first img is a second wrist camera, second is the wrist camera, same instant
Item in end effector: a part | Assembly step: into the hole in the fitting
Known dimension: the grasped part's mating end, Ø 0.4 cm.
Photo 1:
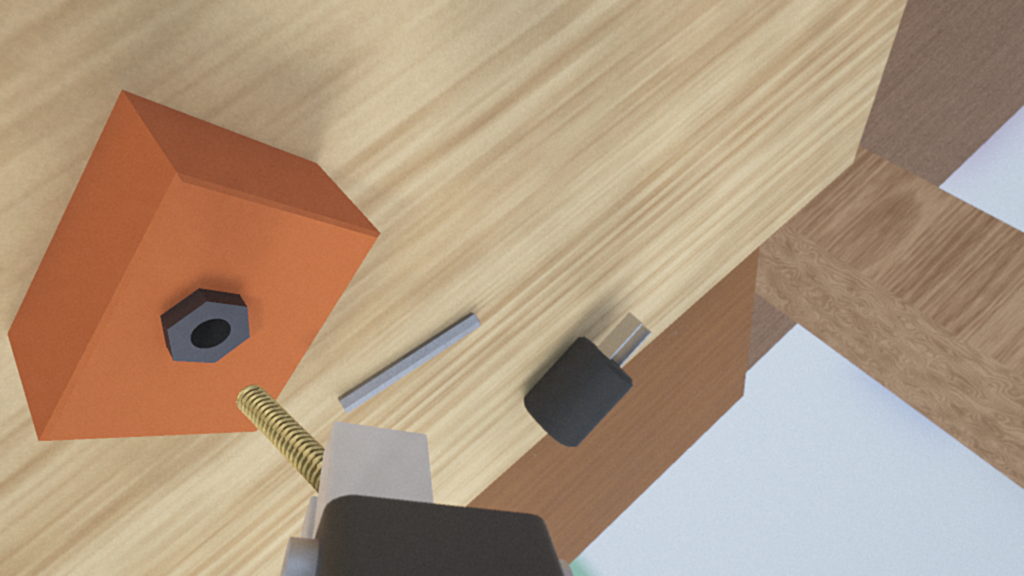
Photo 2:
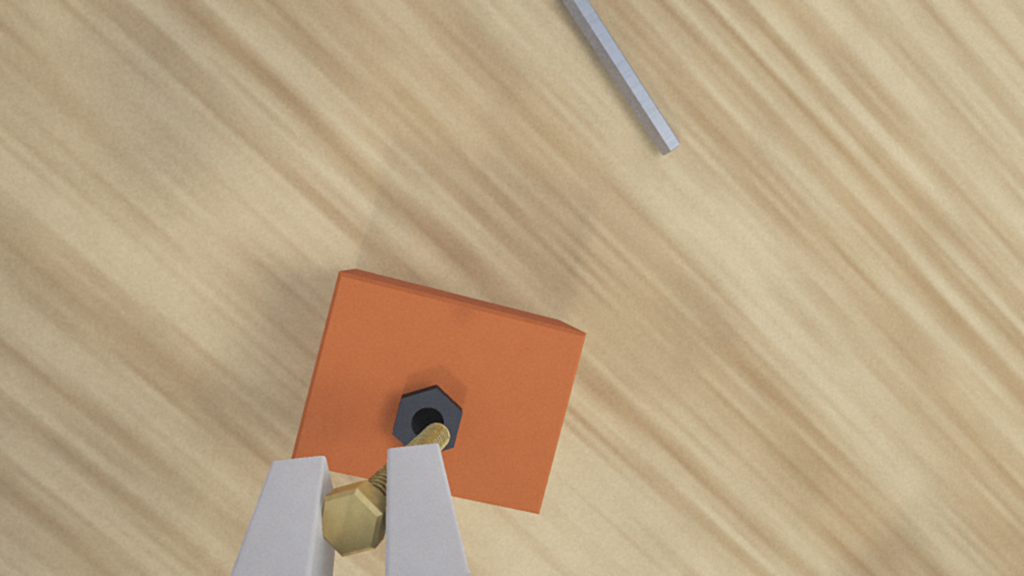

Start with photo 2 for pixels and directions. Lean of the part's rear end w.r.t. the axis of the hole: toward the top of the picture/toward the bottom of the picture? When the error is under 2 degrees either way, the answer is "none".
none

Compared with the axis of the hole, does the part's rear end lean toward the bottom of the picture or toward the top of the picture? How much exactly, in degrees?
1 degree up

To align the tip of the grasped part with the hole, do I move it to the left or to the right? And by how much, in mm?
1.5 mm left

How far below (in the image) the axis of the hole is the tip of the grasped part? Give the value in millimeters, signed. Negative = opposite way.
-1.3

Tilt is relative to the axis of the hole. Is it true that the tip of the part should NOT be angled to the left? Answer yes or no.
no

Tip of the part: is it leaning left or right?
Right.
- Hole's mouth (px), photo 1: (211, 333)
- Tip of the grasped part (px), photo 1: (249, 396)
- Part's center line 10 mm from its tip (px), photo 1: (285, 433)
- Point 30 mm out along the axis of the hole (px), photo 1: (302, 495)
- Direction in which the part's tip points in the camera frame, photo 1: [-0.70, -0.35, 0.62]
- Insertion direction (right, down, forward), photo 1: [-0.61, -0.59, 0.53]
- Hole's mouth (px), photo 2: (427, 423)
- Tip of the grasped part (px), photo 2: (437, 435)
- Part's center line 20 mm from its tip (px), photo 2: (392, 480)
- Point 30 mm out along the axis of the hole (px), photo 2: (425, 488)
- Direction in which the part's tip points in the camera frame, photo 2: [0.15, -0.03, 0.99]
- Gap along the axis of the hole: 11.8 mm
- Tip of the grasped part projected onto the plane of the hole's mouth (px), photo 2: (436, 415)
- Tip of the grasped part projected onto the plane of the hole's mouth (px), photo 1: (218, 340)
